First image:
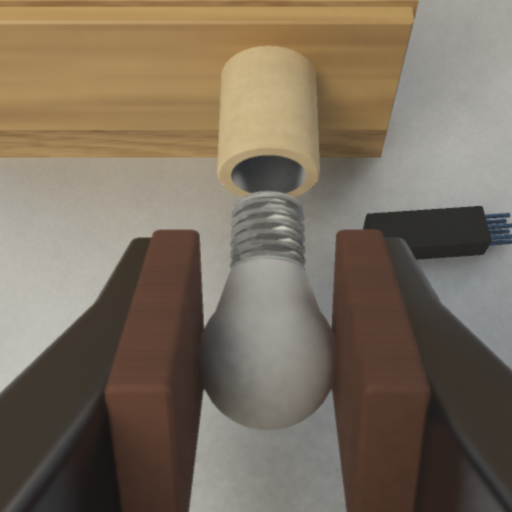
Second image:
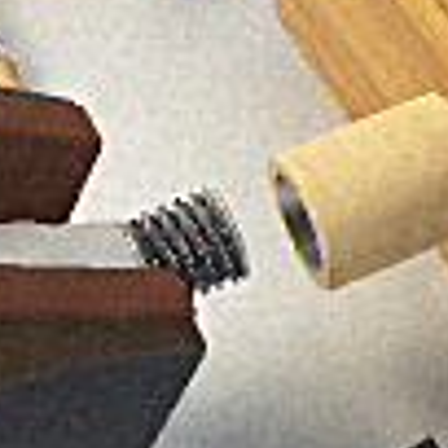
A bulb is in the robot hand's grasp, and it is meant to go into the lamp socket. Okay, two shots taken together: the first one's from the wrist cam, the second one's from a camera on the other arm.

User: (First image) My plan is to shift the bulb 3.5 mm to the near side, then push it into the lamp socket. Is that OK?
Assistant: Not yet. That move goes the wrong way. Shift the bulb 3.5 mm to the far side. Then push it straight in.

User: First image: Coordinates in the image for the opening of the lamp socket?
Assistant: (268, 176)

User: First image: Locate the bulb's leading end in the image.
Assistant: (267, 208)

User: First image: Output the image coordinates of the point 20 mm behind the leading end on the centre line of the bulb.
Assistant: (267, 325)

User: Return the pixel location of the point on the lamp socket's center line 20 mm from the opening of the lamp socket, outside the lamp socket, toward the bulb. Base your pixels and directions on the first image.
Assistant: (268, 282)

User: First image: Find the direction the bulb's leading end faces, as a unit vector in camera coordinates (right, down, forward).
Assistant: [0.00, -0.87, 0.50]

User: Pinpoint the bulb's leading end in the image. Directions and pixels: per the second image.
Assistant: (230, 231)

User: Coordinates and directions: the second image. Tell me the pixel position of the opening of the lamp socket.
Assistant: (298, 225)

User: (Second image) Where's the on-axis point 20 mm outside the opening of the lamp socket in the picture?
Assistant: (144, 287)

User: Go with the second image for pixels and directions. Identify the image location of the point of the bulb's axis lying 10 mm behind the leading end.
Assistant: (151, 263)

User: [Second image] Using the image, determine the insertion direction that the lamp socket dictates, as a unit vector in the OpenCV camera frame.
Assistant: [0.88, -0.41, 0.26]

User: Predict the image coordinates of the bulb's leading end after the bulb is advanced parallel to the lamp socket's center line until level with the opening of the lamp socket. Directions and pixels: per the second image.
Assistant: (295, 205)

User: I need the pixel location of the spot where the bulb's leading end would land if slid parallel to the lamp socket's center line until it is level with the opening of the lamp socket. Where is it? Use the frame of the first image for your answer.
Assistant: (267, 164)
